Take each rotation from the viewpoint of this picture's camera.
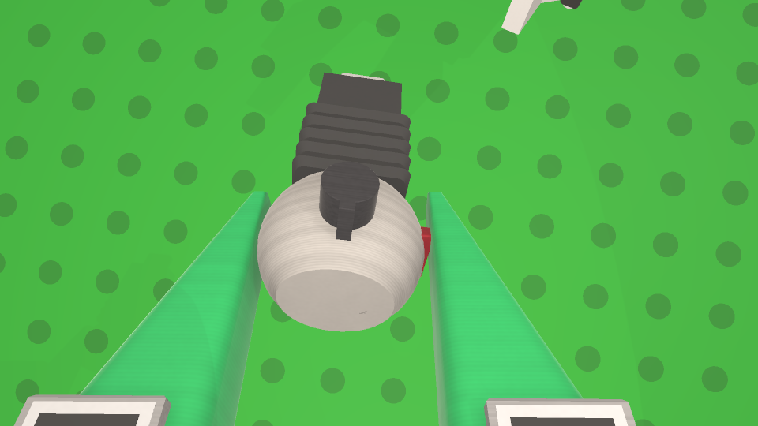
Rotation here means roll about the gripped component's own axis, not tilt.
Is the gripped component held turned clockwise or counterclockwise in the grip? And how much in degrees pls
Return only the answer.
8 deg clockwise
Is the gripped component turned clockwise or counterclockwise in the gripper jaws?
clockwise
